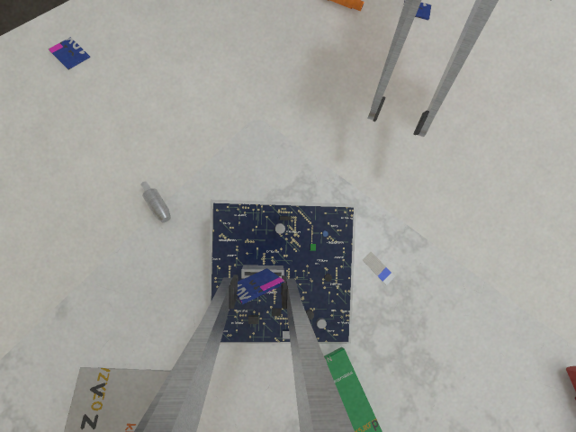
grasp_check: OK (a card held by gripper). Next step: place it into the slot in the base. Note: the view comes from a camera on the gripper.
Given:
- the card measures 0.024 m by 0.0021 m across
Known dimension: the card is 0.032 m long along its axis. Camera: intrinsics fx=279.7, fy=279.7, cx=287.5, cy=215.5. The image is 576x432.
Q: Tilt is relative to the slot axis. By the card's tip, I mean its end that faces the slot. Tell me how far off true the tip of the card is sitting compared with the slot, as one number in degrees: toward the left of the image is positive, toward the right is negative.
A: 17°

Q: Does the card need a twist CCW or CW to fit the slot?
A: It needs a 22° twist CW.

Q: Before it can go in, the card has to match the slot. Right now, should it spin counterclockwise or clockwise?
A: clockwise

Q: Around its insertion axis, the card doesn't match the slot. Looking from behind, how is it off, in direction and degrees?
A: Counter-clockwise by 22°

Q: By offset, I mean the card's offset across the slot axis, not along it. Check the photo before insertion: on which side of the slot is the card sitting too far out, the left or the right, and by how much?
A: The left, 8 mm

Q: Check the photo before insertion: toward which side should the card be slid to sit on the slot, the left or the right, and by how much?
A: The right, 8 mm

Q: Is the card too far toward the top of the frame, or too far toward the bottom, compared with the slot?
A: Too far toward the top

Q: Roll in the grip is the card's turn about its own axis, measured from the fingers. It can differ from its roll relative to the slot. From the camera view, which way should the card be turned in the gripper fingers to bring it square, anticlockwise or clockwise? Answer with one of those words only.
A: clockwise

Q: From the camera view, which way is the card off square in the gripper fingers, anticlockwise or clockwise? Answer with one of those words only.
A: anticlockwise
